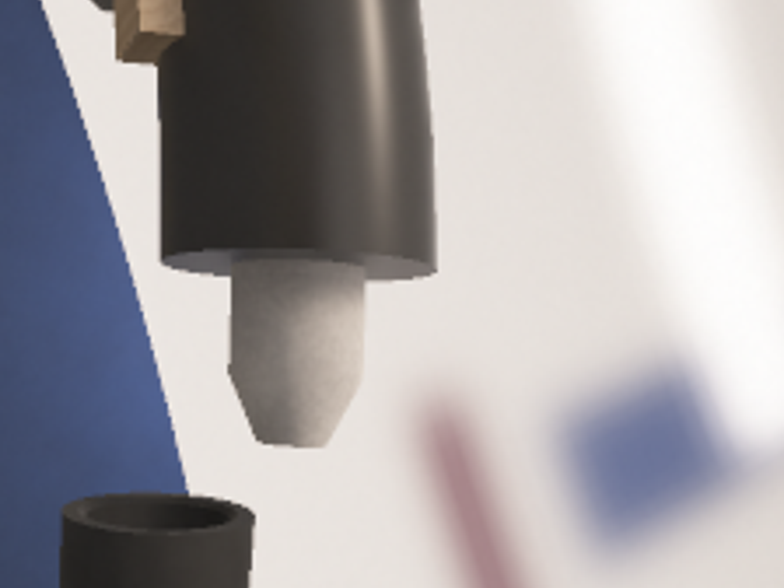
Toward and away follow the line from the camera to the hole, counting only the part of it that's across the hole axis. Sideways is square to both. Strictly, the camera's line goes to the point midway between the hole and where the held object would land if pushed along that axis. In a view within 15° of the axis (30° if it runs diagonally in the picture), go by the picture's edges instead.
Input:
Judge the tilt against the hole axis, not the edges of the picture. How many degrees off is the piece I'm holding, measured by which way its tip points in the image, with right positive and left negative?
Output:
-2°
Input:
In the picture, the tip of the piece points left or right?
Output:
left
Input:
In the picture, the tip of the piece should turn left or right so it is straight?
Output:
right
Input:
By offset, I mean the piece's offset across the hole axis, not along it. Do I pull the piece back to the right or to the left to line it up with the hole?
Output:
left
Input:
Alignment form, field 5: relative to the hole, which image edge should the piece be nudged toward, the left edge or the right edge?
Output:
Left edge
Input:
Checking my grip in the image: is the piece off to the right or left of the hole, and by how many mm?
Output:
Right, 12.6 mm
